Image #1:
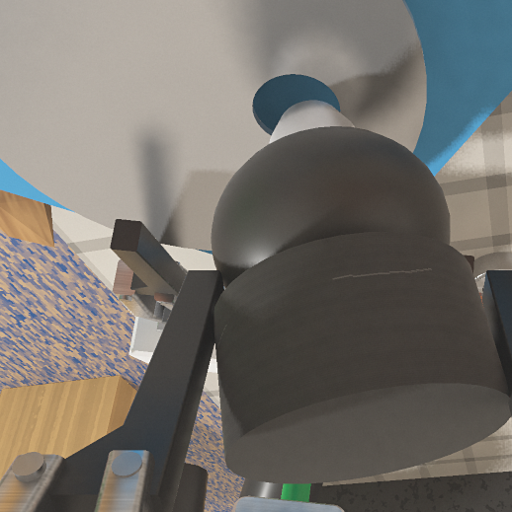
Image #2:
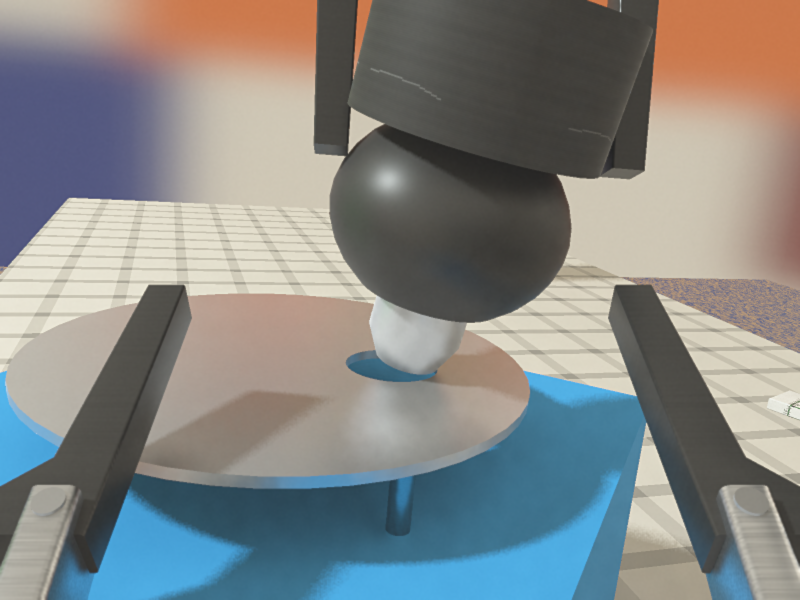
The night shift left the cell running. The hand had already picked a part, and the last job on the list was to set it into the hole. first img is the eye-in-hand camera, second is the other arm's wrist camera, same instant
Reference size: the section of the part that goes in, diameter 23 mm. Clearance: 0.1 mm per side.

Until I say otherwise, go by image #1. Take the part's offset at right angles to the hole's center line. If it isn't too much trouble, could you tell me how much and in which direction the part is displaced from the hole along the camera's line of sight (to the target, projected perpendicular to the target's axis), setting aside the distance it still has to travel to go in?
1.4 mm away from the camera

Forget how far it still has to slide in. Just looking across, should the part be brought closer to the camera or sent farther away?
closer

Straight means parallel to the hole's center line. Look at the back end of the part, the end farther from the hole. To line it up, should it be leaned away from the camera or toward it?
Toward it

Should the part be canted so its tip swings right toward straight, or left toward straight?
Right

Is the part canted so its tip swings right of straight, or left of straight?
Left

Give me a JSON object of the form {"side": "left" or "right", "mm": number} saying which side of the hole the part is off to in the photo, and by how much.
{"side": "right", "mm": 3.6}

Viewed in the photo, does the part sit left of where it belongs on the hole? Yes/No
No
